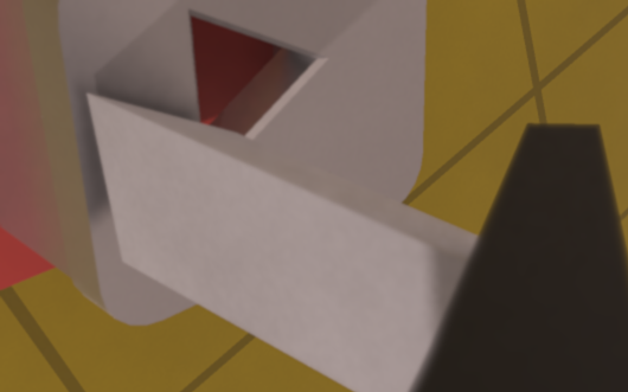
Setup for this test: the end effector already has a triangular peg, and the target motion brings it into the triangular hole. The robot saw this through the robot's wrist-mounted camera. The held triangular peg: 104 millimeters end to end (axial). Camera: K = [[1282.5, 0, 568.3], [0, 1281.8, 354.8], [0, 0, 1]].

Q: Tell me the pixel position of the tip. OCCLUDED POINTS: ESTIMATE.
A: [147, 161]

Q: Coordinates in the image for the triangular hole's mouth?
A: [243, 87]

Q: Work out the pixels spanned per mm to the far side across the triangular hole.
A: 6.7

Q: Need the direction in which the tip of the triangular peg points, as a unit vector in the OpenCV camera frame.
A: [-0.76, -0.36, 0.55]

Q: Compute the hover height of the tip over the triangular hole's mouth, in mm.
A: 2.0

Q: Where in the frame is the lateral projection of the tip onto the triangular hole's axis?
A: [255, 93]

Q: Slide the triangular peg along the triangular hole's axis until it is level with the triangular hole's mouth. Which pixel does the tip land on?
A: [135, 154]

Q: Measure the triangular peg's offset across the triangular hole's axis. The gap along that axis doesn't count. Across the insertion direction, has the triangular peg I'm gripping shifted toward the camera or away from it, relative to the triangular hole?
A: It has shifted toward the camera.

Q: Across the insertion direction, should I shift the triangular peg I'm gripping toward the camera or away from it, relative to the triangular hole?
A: I should shift it away from the camera.

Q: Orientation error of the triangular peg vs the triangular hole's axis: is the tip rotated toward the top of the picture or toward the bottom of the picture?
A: down

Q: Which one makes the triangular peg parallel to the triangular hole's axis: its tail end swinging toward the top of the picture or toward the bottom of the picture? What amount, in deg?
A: 4 degrees down

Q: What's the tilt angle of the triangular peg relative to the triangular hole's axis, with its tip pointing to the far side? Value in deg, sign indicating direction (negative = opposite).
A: 5

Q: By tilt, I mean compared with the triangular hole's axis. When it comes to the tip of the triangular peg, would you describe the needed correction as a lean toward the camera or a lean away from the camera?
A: Toward
